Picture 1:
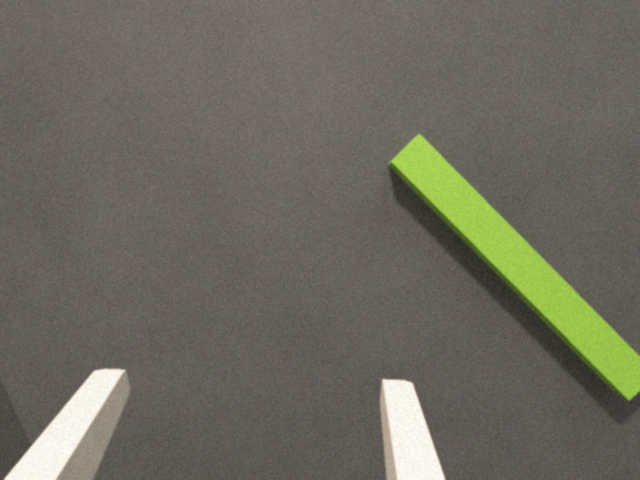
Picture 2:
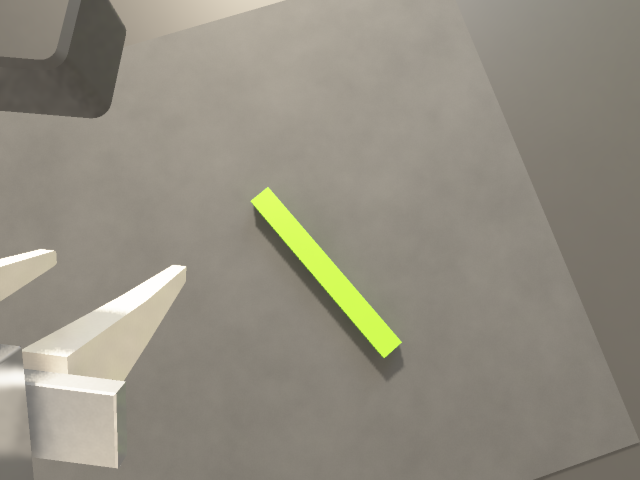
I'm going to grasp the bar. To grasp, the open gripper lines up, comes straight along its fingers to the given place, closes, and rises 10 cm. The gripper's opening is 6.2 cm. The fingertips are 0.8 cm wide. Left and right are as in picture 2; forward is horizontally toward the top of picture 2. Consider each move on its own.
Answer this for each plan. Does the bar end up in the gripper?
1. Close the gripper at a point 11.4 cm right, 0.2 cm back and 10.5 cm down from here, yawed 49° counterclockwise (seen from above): Yes
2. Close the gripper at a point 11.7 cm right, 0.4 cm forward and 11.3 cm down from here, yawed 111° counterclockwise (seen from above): No
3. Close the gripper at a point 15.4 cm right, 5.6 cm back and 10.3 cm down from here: No
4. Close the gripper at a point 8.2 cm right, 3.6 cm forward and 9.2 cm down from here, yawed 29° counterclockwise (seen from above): No
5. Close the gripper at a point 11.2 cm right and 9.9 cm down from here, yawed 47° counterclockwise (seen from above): No
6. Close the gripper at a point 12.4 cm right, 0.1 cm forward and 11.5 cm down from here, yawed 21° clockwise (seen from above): No
